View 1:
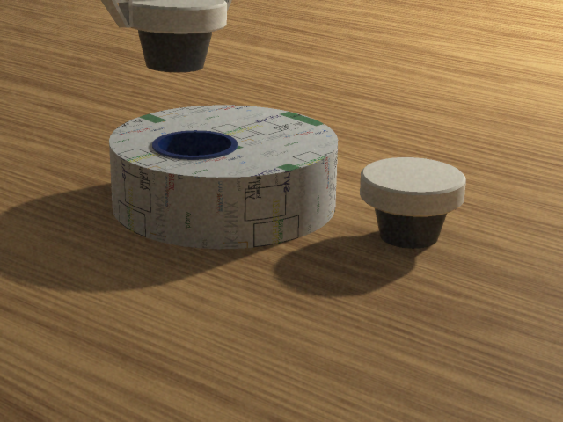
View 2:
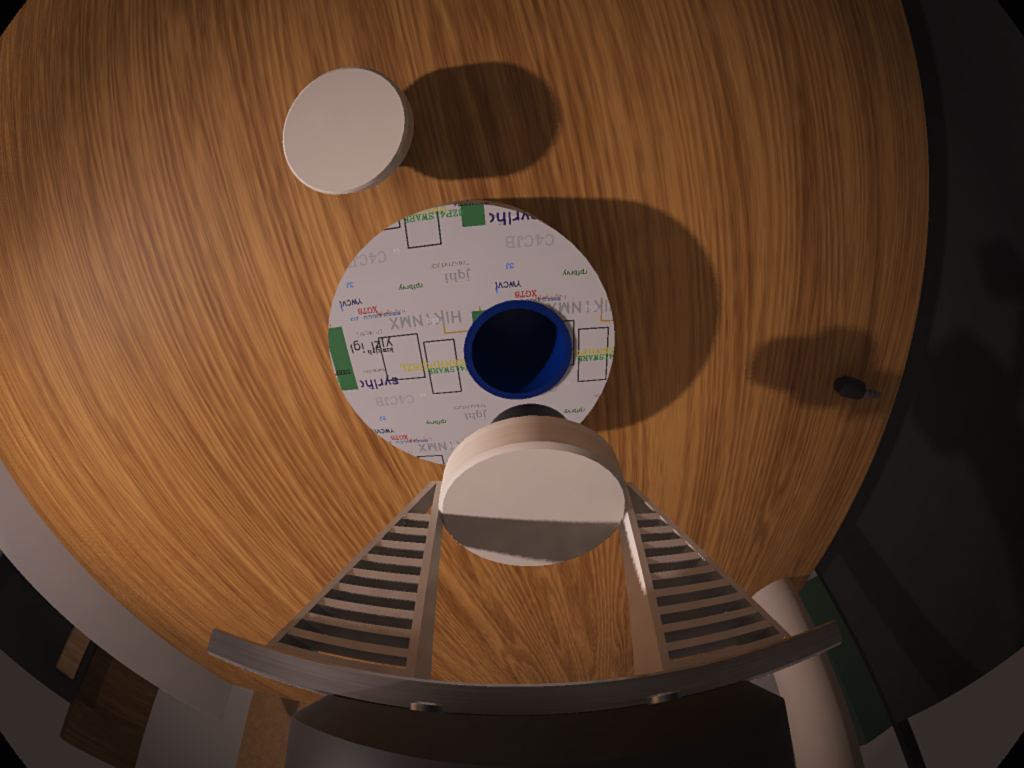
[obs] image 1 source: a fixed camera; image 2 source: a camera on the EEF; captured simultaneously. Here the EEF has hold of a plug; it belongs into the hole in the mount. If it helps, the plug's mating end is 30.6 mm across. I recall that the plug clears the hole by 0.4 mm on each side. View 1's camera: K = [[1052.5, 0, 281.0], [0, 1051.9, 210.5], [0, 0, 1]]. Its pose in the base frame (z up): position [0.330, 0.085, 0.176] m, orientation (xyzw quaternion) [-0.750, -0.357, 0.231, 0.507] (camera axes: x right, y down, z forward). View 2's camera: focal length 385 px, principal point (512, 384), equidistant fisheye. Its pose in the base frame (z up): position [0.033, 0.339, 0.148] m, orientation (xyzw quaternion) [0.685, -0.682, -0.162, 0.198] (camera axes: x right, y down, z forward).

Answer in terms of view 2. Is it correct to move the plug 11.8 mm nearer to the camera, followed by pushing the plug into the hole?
Not yet. Tilt the plug's back end 3 degrees to the right, pivoting on its leading end. Then make that move, and push it straight in.
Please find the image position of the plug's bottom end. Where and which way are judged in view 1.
(174, 66)
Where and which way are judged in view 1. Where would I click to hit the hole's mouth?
(194, 143)
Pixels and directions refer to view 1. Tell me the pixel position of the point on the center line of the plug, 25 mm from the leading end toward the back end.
(175, 6)
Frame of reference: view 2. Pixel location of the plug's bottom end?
(529, 439)
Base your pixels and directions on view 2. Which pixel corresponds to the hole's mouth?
(518, 353)
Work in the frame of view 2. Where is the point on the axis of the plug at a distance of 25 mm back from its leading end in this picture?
(533, 507)
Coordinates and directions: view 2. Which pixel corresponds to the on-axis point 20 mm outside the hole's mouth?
(522, 382)
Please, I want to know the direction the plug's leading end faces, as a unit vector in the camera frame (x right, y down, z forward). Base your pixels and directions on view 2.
[0.00, -0.51, 0.86]
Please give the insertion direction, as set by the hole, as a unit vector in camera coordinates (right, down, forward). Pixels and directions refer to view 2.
[-0.05, -0.49, 0.87]
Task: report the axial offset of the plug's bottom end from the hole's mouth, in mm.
31.4 mm
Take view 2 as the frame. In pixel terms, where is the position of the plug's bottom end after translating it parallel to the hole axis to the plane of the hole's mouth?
(521, 383)
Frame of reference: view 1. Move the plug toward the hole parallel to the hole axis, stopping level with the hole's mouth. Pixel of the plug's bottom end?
(176, 137)
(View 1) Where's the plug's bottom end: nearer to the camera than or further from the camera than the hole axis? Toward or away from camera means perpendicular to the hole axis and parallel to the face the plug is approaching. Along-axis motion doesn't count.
further
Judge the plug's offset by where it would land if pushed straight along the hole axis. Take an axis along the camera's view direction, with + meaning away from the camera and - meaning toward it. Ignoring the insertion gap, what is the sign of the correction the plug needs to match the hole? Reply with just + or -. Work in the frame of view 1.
-
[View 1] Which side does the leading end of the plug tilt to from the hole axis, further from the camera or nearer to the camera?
nearer
